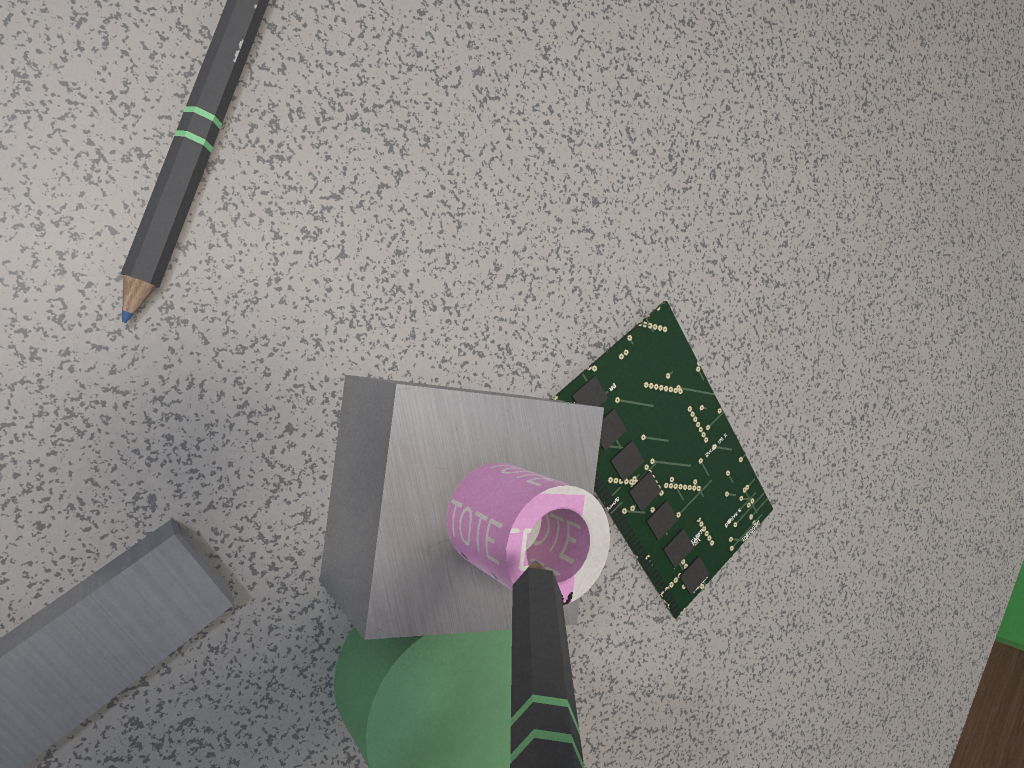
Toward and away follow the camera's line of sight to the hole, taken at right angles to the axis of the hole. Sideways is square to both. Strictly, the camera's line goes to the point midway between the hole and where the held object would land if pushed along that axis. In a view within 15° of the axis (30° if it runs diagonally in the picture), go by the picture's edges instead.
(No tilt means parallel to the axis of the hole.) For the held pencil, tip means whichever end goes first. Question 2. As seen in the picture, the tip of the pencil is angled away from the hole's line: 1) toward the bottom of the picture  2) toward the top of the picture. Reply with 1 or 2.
2
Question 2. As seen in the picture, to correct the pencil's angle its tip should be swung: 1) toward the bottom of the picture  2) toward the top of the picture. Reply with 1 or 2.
1
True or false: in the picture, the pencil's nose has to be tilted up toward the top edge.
False
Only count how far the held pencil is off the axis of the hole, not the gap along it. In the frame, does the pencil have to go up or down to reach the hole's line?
It has to go up in the frame.
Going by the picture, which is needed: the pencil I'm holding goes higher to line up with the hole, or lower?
higher
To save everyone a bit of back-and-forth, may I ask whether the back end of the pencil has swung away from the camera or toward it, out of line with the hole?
Toward
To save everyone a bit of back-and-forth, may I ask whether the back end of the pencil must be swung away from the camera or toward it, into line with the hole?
Away
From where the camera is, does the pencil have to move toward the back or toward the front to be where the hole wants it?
back
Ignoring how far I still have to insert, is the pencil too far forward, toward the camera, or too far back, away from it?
It's too far forward.
